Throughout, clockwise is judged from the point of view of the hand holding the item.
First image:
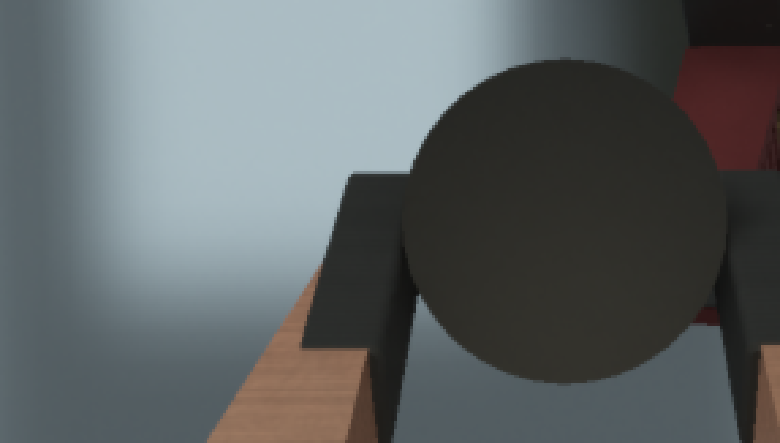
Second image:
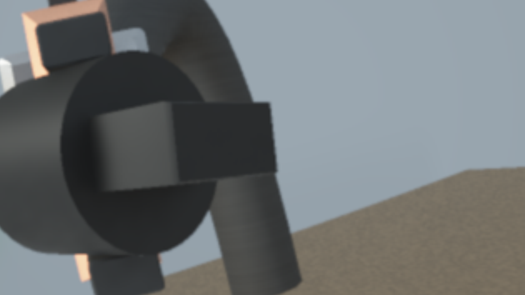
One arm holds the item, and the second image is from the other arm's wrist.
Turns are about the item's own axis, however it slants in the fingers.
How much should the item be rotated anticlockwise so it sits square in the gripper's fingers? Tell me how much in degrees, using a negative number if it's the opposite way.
-9.1

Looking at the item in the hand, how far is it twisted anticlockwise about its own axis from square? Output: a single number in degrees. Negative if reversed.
9.1

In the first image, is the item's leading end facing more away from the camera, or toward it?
away
